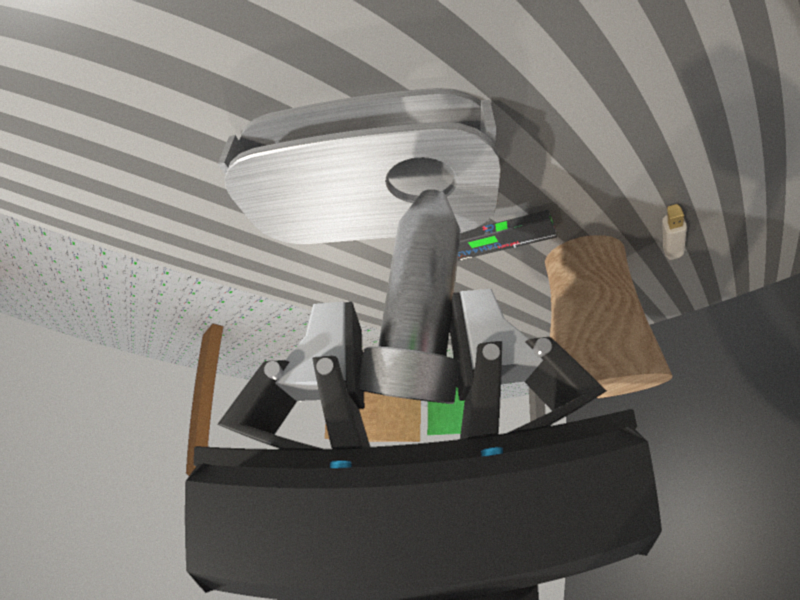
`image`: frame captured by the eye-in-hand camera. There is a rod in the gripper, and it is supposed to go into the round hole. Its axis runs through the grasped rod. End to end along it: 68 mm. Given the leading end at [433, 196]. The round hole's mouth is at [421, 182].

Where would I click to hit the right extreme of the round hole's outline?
[455, 181]
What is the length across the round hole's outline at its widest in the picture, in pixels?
68 px
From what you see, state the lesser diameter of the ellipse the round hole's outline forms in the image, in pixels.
44 px
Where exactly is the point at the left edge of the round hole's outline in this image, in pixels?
[387, 183]
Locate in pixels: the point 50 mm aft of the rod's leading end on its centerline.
[414, 339]
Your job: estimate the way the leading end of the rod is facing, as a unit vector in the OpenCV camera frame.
[0.15, -0.96, 0.24]
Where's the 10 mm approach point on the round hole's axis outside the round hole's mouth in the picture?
[421, 204]
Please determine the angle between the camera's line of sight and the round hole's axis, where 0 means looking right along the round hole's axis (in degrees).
49.1°
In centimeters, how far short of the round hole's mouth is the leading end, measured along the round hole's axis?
0.41 cm
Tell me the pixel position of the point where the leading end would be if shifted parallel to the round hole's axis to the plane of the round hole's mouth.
[433, 187]
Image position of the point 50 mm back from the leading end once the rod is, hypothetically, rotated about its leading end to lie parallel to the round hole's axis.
[436, 335]
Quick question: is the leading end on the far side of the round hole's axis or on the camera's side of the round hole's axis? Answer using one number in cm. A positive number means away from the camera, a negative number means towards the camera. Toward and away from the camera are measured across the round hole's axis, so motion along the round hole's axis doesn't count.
0.29
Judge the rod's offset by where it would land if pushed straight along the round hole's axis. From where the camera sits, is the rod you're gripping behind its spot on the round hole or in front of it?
Behind
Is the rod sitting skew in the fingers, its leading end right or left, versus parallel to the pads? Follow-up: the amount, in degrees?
Right, 13.1°
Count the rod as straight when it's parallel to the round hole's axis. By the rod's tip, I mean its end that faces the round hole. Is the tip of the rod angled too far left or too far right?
Too far right
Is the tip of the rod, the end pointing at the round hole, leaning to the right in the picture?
Yes
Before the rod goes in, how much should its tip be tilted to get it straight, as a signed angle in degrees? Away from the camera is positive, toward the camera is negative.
+8.4°
